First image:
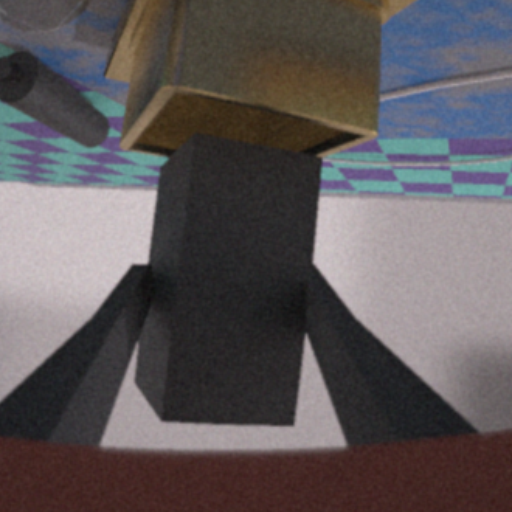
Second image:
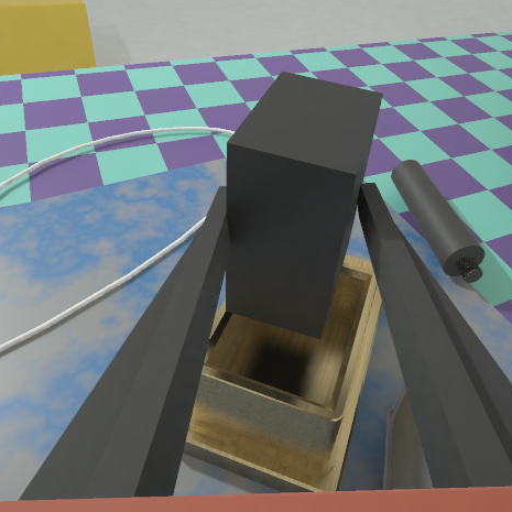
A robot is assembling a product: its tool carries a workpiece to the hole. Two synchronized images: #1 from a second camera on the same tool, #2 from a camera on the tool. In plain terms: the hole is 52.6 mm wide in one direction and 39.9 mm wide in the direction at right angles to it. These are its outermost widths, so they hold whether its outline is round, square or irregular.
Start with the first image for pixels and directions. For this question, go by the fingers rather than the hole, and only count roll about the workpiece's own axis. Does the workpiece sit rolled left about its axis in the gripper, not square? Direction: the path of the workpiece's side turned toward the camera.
No
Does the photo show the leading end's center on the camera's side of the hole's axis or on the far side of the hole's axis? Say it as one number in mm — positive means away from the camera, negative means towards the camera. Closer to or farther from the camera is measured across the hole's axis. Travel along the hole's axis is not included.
16
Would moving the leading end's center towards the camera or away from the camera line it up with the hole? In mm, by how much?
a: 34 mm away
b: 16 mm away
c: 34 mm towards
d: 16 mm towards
d
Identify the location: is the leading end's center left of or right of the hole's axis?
Right
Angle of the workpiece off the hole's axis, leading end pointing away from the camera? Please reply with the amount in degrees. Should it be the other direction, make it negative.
0.0
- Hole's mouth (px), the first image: [231, 142]
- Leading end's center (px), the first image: [232, 162]
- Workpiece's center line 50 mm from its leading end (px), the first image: [212, 342]
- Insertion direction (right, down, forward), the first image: [0.11, -0.98, 0.15]
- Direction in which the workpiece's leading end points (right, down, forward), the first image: [0.11, -0.98, 0.15]
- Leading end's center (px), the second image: [292, 275]
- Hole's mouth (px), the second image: [294, 314]
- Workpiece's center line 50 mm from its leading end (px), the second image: [307, 165]
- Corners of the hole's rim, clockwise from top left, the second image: [267, 246], [366, 277], [329, 403], [205, 359]
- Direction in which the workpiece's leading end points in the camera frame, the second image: [-0.11, 0.77, 0.63]
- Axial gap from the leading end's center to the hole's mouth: 1 mm
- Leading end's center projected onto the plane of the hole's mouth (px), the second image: [291, 278]
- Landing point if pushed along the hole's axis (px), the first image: [233, 157]
